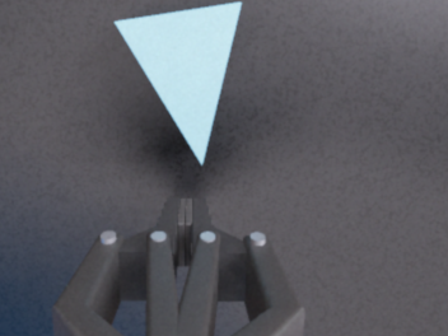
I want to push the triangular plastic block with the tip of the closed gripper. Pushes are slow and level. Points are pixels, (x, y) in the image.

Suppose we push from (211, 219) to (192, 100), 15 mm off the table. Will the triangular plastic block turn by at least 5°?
No
